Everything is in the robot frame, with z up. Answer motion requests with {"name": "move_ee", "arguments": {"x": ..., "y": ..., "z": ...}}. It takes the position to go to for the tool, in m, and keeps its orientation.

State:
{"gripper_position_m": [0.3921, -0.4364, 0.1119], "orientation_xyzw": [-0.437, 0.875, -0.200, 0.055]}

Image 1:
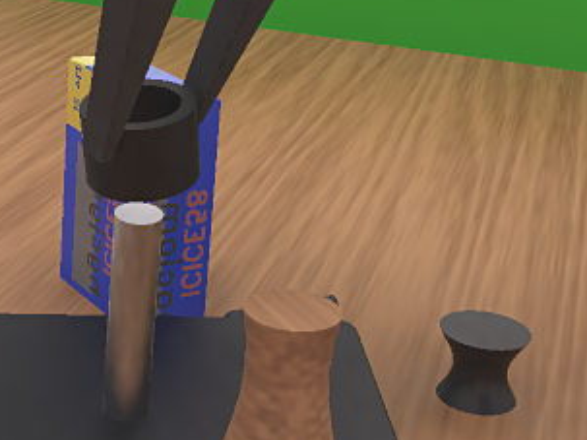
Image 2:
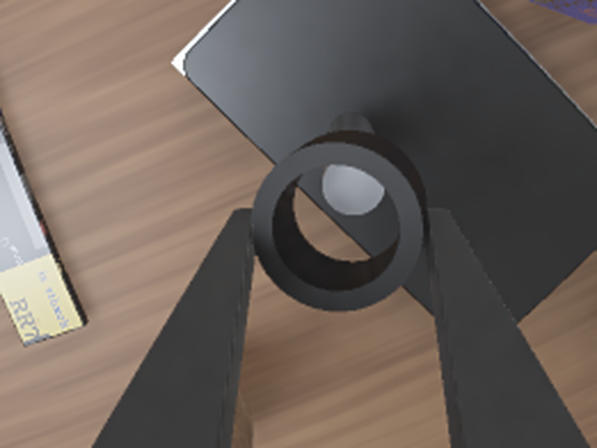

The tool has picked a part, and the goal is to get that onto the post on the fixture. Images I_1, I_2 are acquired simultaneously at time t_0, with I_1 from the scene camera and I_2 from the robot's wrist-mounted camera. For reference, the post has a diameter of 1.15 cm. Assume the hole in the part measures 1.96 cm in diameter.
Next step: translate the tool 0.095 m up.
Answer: {"name": "move_ee", "arguments": {"x": 0.3921, "y": -0.4364, "z": 0.2069}}
